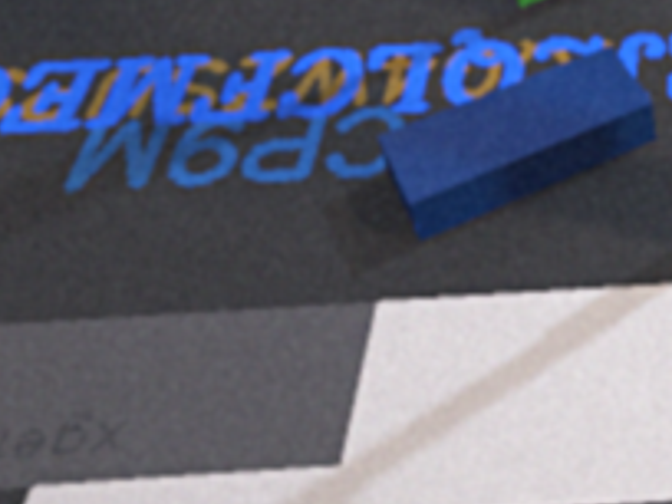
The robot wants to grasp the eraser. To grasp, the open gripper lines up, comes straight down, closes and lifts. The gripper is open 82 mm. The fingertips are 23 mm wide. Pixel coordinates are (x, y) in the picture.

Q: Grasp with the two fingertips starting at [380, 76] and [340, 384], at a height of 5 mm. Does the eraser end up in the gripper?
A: No.
